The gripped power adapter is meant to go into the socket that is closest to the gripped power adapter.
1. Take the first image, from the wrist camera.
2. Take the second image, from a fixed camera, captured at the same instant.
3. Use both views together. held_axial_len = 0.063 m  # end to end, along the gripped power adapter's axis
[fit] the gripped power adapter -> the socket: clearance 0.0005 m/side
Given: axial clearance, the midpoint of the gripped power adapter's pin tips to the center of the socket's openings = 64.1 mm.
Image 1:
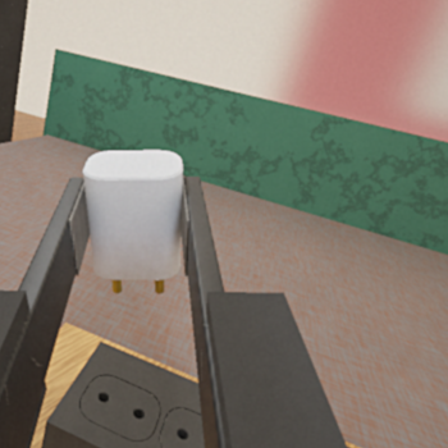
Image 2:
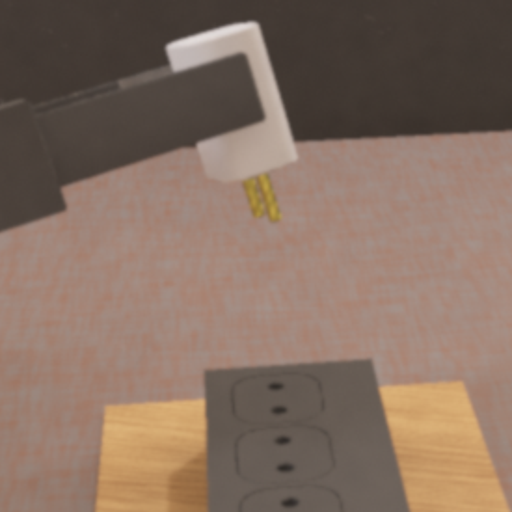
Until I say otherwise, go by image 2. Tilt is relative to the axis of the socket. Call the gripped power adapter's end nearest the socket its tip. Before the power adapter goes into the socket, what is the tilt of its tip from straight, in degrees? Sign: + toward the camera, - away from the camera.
+10°

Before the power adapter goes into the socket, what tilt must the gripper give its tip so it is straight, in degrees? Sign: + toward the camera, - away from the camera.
-10°

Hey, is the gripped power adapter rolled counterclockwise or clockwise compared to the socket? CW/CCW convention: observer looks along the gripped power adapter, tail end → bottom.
Counterclockwise

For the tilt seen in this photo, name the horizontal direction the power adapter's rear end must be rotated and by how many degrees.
Right, 14°

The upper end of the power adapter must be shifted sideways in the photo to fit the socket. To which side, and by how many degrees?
Right, 14°

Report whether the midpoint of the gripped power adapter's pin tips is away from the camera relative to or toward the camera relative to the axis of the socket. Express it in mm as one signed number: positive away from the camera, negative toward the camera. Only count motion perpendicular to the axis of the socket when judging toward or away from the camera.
5.8

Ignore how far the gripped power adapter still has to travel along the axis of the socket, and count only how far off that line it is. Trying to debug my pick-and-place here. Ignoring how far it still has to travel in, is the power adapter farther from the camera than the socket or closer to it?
Farther
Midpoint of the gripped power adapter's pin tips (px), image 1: (138, 291)
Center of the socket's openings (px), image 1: (121, 405)
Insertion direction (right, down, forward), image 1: [-0.22, 0.93, 0.31]
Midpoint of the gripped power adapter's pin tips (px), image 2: (267, 218)
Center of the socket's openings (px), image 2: (277, 397)
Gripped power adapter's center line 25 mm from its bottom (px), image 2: (245, 146)
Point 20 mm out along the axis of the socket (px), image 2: (274, 345)
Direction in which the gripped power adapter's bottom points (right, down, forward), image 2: [0.26, 0.92, 0.29]
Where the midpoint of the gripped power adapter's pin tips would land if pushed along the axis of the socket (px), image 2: (277, 390)
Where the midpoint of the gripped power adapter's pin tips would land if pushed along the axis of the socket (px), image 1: (110, 399)

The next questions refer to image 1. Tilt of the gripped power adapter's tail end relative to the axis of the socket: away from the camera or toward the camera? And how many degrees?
12° toward

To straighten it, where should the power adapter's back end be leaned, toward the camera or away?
It should be leaned away from the camera.
